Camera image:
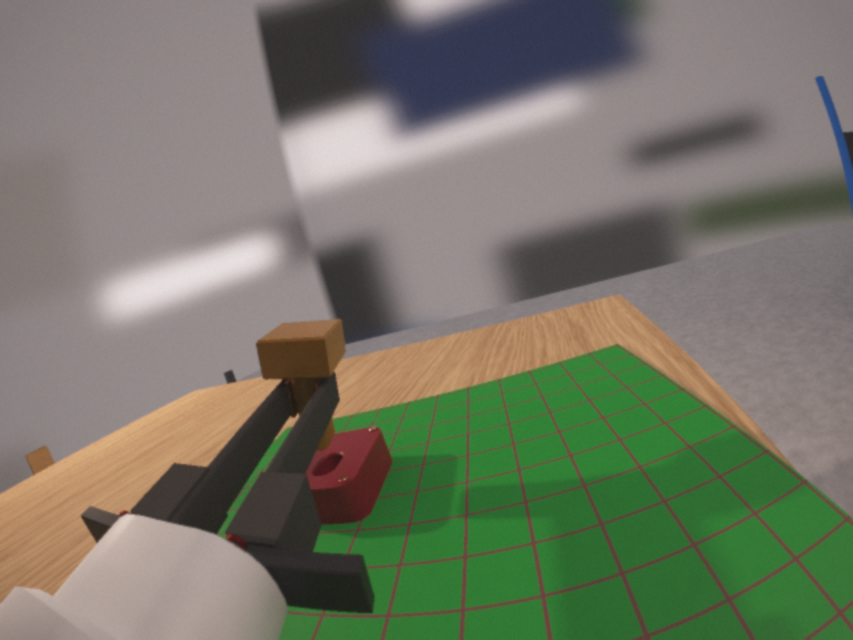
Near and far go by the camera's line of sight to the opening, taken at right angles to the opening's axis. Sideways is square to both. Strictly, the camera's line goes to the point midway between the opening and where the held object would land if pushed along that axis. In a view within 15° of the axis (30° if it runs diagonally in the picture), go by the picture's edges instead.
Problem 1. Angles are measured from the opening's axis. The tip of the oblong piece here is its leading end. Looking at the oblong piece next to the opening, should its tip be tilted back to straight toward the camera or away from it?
Its tip should be tilted back toward the camera.
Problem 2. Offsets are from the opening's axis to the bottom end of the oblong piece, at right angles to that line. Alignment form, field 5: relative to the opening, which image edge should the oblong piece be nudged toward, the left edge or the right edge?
Left edge
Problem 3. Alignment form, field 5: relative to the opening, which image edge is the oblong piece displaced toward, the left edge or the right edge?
Right edge
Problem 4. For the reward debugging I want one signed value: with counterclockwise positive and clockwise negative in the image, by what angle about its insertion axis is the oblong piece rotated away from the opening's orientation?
7°
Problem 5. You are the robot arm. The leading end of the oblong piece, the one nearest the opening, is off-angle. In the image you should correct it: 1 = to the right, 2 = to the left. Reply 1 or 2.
1
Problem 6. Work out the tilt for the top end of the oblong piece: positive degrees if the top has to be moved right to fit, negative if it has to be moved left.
-9°
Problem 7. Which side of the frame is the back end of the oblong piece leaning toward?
Right
